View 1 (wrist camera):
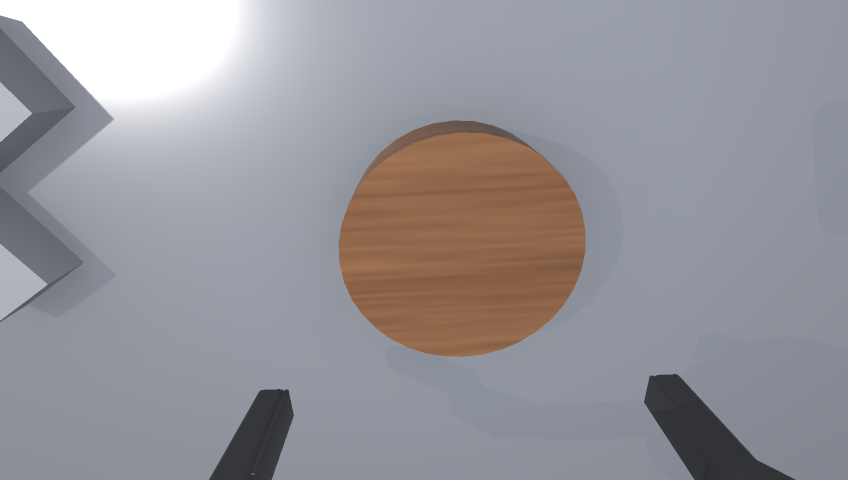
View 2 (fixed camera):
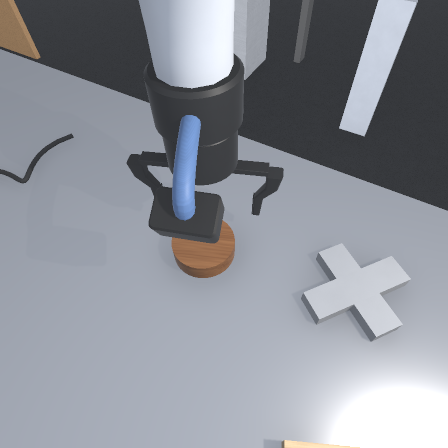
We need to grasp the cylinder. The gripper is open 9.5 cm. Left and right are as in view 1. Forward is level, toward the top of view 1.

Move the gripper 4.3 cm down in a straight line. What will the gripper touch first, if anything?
The table
